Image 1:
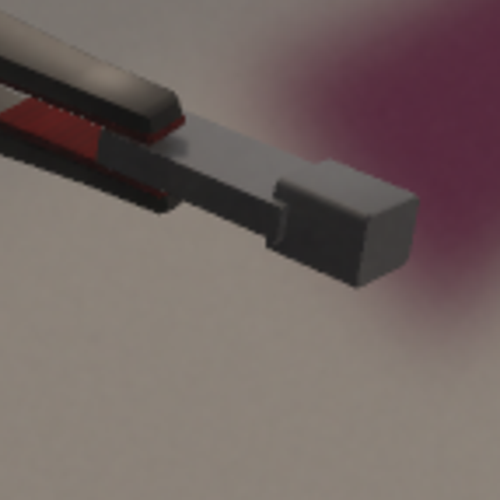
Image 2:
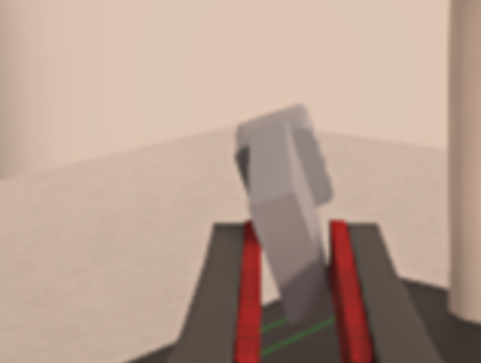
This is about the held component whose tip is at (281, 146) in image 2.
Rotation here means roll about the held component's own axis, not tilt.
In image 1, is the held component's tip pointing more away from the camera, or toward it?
Toward
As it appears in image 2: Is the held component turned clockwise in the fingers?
No
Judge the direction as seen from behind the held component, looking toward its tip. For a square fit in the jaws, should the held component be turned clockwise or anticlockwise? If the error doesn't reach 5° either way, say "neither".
Clockwise
